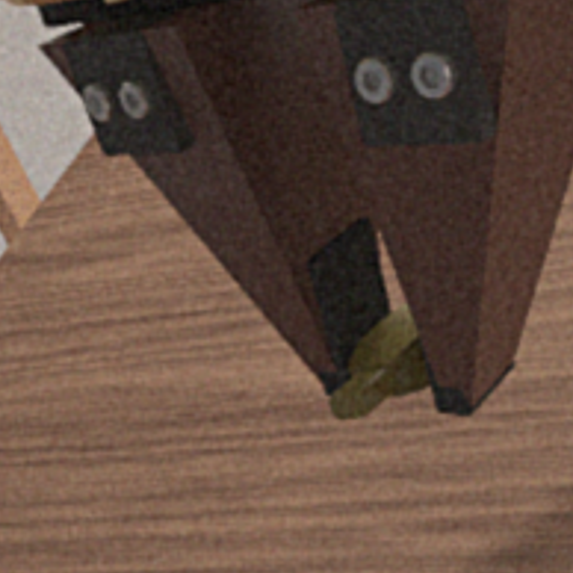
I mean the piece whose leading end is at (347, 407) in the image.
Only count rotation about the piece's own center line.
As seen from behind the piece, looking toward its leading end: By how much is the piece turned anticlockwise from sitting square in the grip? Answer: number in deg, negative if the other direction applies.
-14

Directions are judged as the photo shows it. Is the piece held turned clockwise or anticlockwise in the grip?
anticlockwise

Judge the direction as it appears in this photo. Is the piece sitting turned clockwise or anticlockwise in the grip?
anticlockwise
